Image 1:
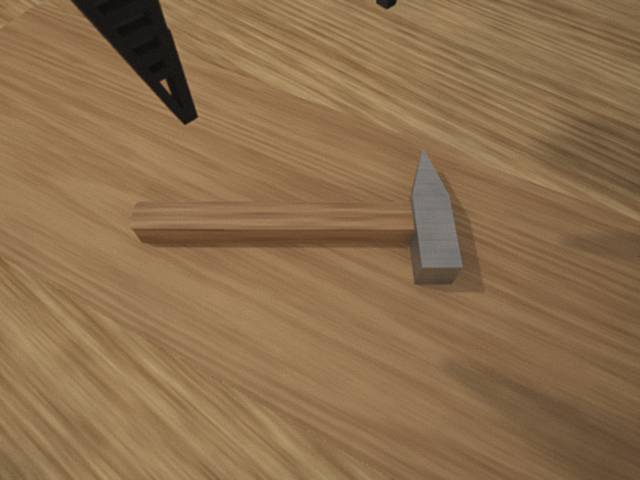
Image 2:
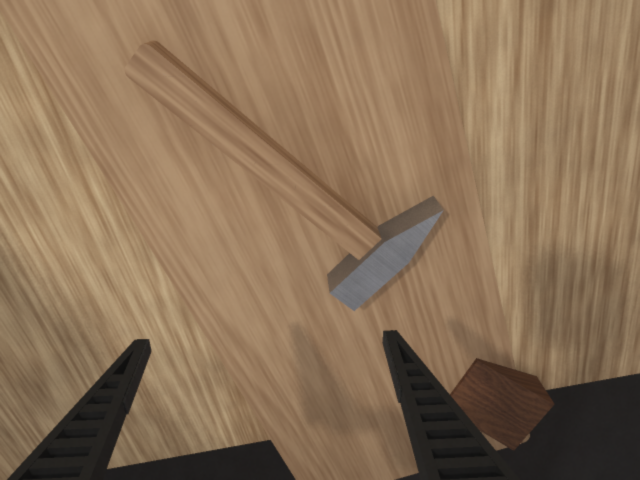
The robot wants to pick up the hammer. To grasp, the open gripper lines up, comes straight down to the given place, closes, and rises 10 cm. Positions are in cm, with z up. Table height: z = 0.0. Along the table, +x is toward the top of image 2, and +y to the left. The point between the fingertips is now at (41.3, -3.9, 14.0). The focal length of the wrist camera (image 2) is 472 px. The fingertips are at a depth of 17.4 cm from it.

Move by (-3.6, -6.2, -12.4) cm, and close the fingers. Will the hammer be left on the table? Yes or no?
No
